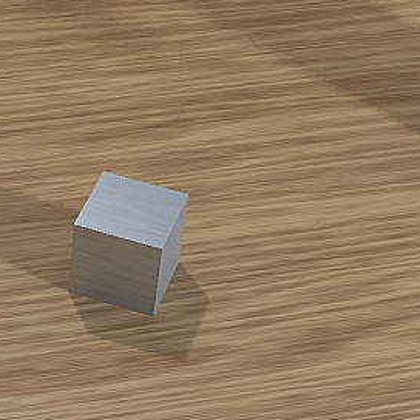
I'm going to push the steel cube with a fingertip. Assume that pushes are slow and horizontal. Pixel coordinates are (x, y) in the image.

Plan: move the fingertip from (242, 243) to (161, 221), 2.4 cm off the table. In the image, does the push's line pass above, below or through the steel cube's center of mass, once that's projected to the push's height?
Above it

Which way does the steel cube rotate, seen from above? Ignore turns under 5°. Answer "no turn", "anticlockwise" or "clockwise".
anticlockwise
